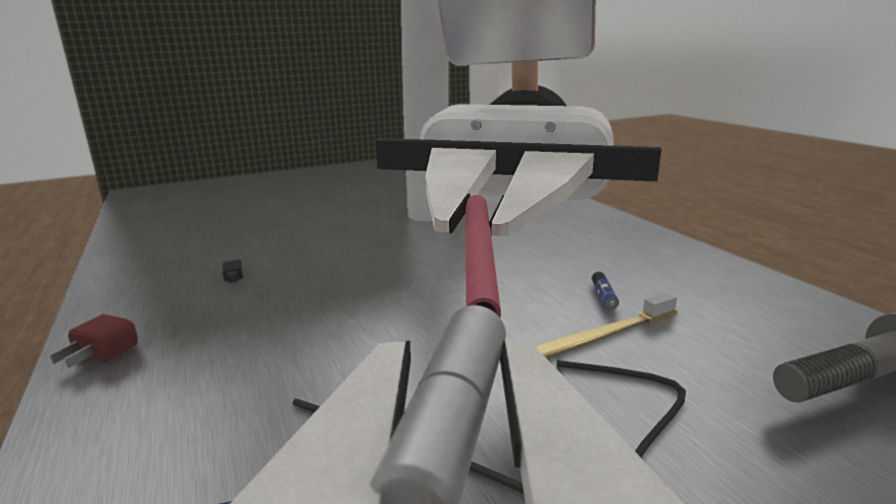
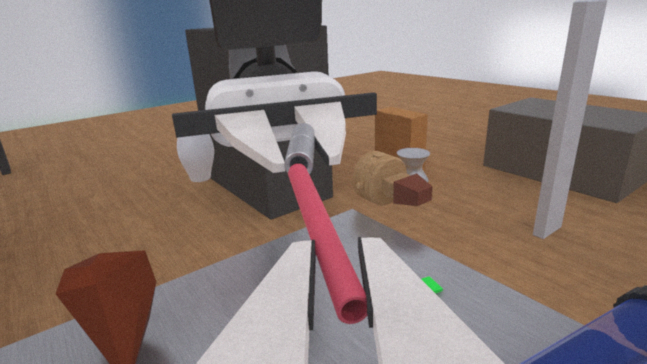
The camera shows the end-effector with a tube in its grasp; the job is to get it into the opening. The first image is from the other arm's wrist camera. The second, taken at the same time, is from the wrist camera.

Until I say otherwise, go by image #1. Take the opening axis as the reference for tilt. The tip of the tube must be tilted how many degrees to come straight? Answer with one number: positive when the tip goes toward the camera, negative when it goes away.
-4°

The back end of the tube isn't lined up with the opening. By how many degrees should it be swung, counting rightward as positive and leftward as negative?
+11°

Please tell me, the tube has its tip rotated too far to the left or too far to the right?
Too far to the right.
